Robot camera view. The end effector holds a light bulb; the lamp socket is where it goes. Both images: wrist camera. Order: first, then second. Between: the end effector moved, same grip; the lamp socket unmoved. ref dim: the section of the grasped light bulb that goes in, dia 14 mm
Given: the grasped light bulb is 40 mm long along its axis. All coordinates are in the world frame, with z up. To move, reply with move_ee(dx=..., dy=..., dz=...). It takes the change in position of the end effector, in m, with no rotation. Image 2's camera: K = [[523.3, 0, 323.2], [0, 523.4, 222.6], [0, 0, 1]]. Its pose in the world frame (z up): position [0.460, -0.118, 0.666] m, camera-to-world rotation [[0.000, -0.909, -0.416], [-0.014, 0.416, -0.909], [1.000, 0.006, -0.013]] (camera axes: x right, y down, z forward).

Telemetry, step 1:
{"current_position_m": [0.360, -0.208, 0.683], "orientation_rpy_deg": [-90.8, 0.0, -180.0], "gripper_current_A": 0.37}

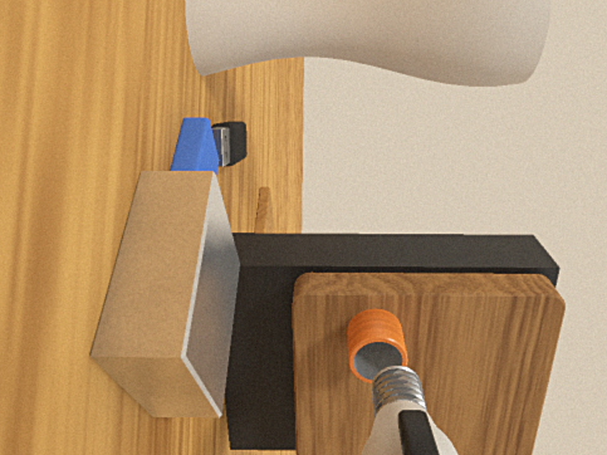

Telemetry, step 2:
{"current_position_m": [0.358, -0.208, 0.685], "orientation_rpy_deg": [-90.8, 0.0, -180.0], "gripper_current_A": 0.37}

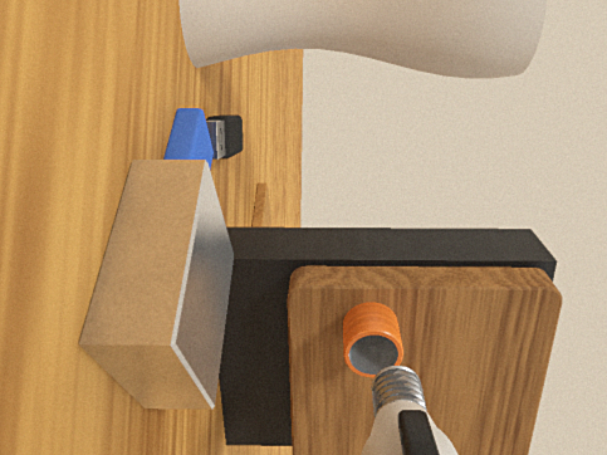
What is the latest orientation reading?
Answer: [-90.8, 0.0, -180.0]
